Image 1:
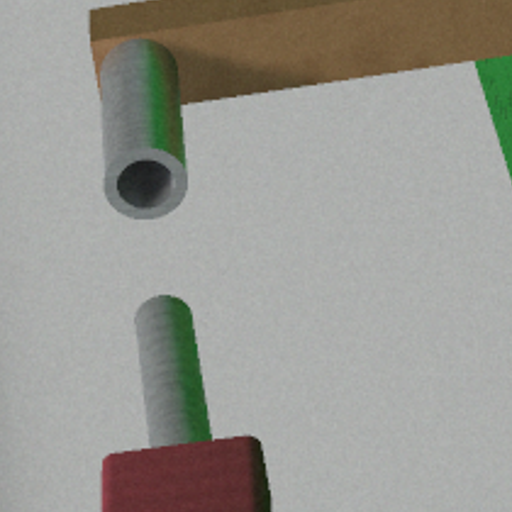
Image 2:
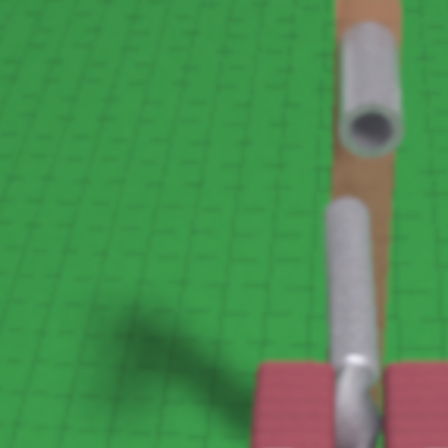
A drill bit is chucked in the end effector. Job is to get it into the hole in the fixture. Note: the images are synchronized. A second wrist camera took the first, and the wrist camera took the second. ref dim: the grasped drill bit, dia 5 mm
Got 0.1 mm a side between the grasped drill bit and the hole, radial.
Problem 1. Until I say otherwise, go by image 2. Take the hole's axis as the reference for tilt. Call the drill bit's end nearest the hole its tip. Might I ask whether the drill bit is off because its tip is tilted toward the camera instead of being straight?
Yes
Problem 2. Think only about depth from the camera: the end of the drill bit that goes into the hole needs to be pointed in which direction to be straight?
Away from the camera
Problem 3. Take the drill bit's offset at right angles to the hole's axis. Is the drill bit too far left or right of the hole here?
left
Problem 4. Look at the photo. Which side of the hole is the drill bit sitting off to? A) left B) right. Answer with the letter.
A
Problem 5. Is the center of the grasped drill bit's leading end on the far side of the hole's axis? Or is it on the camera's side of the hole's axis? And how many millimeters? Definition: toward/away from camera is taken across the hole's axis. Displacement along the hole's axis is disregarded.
far side, 0.4 mm
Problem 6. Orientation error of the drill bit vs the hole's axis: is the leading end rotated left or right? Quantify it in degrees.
left, 1 deg
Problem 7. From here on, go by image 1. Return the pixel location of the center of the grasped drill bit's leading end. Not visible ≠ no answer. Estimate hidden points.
(162, 315)
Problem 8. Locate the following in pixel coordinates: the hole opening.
(145, 184)
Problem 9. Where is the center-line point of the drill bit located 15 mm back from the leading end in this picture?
(178, 423)
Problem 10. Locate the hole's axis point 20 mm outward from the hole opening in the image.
(153, 315)
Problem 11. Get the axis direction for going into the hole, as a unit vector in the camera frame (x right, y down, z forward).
[0.00, -0.67, 0.74]
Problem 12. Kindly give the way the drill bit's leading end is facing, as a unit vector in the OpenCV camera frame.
[-0.04, -0.65, 0.76]
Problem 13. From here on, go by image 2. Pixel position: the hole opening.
(371, 130)
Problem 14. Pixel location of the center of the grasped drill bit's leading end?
(345, 212)
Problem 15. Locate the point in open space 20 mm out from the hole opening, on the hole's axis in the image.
(375, 230)
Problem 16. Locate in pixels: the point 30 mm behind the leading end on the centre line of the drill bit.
(355, 410)
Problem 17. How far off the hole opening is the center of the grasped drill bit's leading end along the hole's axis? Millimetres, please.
16.1 mm
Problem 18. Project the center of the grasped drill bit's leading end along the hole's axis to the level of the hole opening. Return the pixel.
(344, 134)
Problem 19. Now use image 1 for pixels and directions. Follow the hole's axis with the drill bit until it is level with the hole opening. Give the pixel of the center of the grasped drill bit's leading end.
(156, 212)
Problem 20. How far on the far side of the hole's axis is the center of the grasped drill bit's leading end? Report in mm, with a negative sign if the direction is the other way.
3.1
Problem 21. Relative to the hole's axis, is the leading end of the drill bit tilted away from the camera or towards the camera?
away
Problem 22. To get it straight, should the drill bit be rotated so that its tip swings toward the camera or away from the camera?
Toward the camera
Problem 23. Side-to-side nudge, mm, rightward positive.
-0.8 mm
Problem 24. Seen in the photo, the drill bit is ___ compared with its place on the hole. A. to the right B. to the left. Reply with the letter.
A
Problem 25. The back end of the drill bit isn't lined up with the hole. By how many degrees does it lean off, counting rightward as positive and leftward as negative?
+3°
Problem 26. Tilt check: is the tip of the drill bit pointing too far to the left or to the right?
left
